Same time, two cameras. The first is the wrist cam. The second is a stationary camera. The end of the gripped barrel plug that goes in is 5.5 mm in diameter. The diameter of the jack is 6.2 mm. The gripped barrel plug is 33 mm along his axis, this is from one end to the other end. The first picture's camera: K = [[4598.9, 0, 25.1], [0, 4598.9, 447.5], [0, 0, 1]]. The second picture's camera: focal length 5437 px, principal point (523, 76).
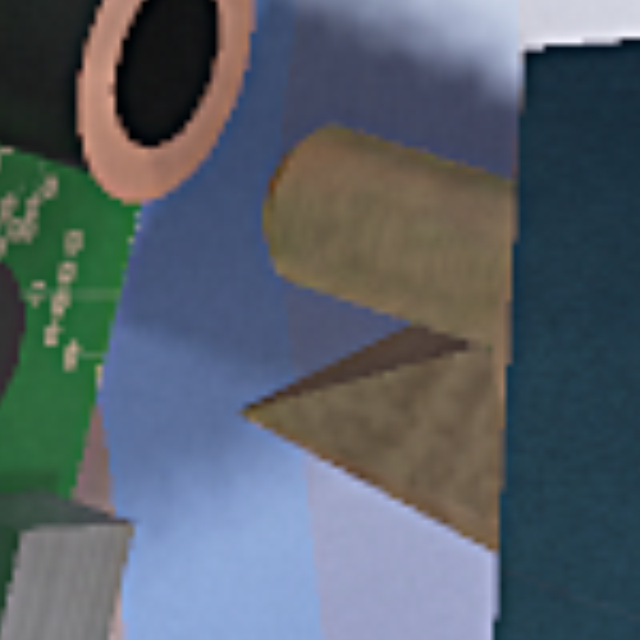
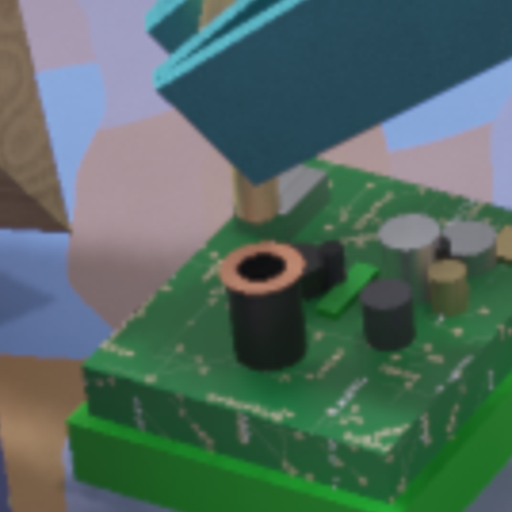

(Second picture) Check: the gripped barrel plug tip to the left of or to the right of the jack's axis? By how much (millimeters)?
Right, 0.4 mm
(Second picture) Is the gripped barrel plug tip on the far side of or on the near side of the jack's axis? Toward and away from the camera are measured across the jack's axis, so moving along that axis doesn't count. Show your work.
The second picture: tip at (258, 213), jack at (261, 267)
The first picture: tip at (295, 197), jack at (166, 60)
Let g be the gap along the axis, d the offset away from the second picture's camera, and s the offset to the right in the second picture
s ≈ 0.4 mm
In the second picture it looks 6.4 mm out along the axis: 0.82 g + 0.57 d = 6.4
In the first picture it looks 3.2 mm across the axis (down is positive): 0.74 d + 0.67 s = 3.2
Solving: g = 5.1 mm, d = 4.0 mm
Answer: Far side
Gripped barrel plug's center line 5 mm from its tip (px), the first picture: (418, 237)
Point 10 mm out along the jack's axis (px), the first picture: (413, 133)
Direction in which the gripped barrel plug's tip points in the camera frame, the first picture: [-0.78, -0.29, 0.55]
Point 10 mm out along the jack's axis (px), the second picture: (252, 198)
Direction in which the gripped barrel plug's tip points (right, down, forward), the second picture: [0.06, 0.83, 0.55]
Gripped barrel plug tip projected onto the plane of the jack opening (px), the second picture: (262, 248)
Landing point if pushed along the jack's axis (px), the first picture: (174, 159)
